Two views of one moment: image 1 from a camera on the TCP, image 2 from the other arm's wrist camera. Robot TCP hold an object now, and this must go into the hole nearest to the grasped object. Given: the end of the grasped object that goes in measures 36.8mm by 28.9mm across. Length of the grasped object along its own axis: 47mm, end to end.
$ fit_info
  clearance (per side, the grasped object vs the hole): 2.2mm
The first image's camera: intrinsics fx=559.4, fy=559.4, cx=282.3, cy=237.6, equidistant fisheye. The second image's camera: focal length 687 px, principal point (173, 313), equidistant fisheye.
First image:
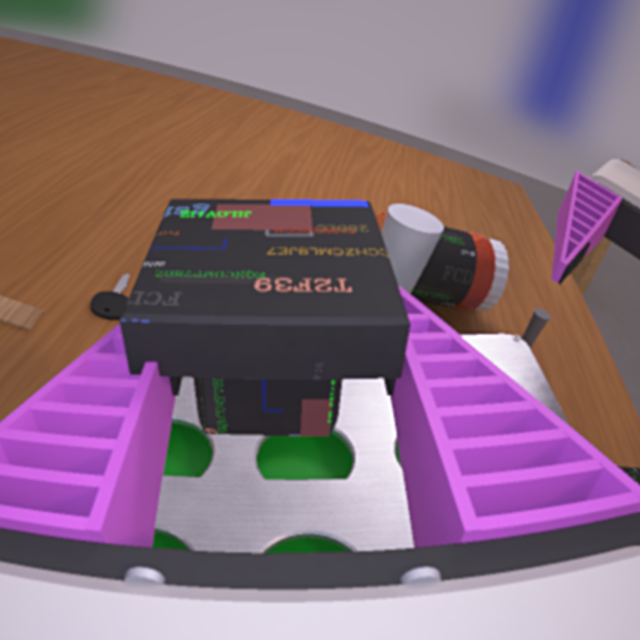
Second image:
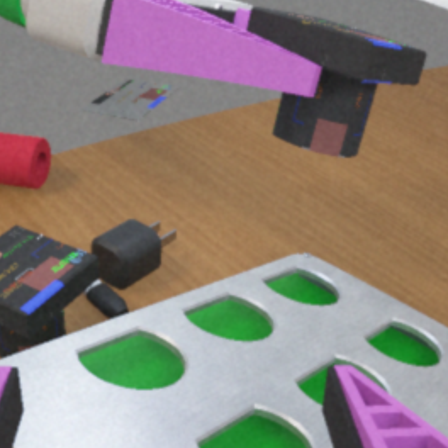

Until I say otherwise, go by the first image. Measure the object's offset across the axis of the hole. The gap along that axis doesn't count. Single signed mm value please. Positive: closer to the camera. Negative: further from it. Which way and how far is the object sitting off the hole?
-8

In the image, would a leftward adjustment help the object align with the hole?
No
